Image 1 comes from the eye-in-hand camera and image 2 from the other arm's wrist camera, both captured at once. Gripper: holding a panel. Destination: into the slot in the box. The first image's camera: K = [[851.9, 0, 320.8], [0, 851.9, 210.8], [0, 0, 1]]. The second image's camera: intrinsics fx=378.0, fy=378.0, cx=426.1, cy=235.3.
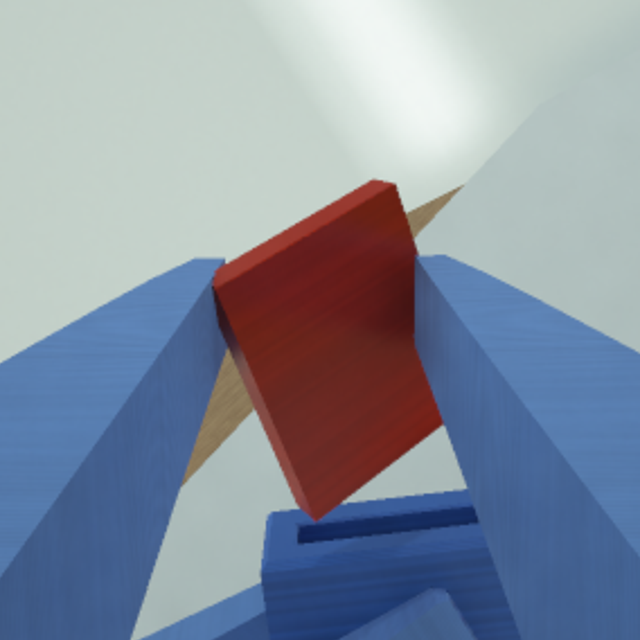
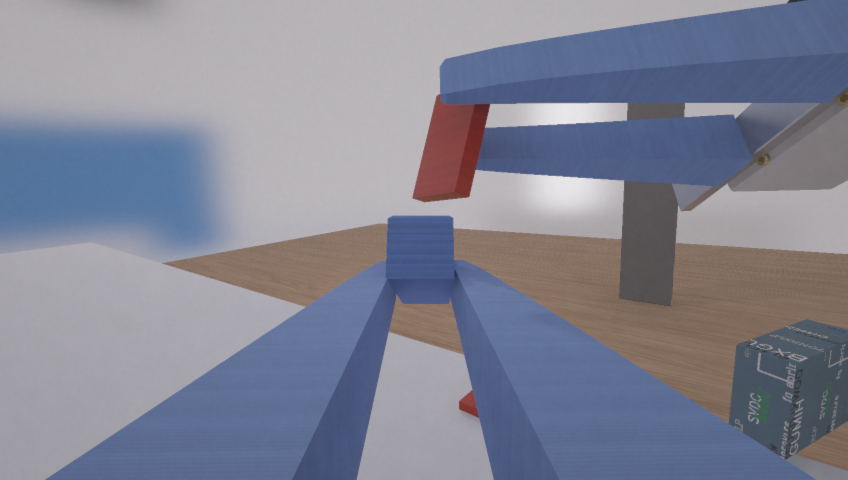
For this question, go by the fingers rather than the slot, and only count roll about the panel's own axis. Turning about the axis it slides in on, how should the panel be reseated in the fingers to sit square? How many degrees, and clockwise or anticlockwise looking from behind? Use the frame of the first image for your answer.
33 degrees clockwise

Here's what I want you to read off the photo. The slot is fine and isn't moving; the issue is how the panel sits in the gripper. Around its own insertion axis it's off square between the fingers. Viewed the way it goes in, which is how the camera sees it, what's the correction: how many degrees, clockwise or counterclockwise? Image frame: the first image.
33 degrees clockwise

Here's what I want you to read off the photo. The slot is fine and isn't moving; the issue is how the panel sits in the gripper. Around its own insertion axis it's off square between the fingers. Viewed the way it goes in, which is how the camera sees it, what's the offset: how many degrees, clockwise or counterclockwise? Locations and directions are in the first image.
33 degrees counterclockwise

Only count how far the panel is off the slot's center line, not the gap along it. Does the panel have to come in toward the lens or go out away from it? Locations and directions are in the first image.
out

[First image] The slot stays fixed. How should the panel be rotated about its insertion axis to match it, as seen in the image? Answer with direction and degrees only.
clockwise 30 degrees

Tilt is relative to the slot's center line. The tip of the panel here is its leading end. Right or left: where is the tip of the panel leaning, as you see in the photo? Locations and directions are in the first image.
right

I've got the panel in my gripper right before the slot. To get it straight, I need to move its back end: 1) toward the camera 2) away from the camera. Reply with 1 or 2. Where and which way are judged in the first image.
2
